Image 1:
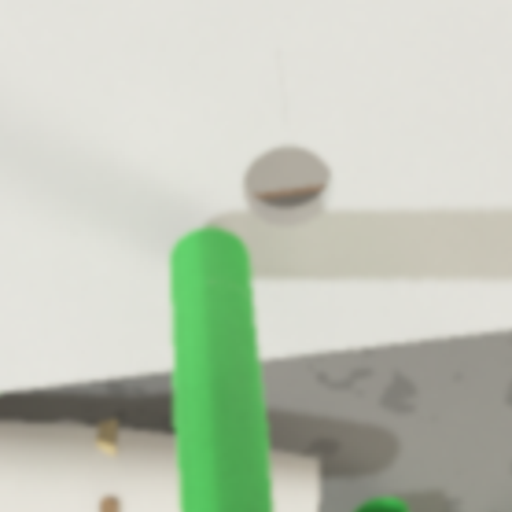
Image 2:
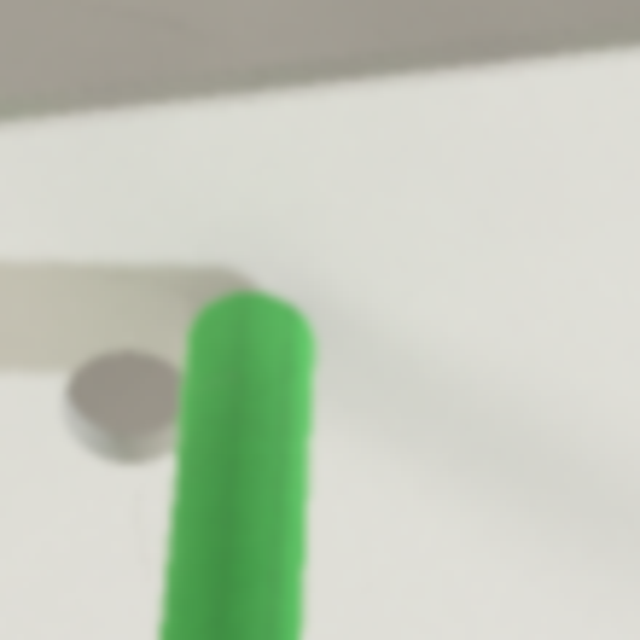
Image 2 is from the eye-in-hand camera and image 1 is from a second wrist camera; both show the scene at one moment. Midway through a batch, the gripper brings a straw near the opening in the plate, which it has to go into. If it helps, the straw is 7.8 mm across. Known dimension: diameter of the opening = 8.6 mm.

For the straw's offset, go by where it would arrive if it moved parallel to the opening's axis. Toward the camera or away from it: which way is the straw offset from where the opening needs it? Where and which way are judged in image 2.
Toward
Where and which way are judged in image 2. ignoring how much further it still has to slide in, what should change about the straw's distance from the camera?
make it farther
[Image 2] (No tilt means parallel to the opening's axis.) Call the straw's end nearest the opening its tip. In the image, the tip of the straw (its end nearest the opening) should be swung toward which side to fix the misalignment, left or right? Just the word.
left
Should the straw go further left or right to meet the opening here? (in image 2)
left
